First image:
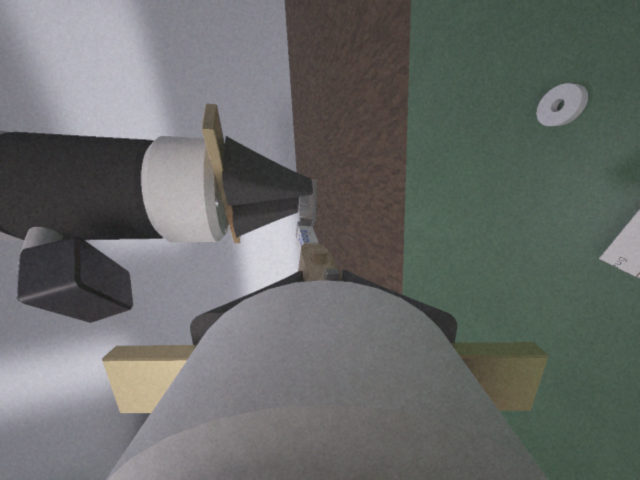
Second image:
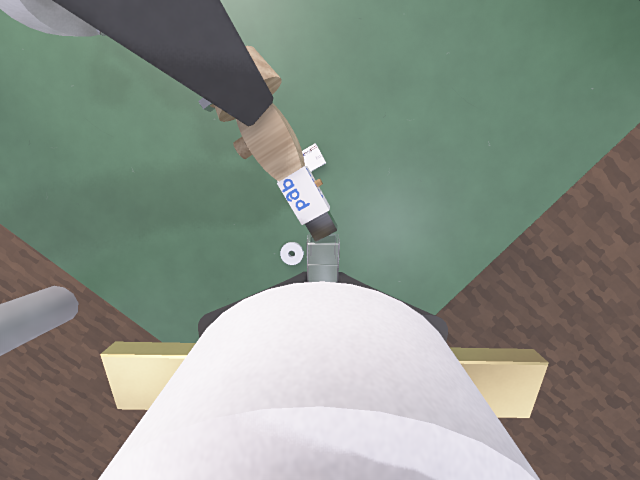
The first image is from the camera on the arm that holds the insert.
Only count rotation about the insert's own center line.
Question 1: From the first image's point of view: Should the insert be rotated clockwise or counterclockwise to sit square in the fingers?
Counterclockwise

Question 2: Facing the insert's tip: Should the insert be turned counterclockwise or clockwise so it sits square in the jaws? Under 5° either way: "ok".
Clockwise
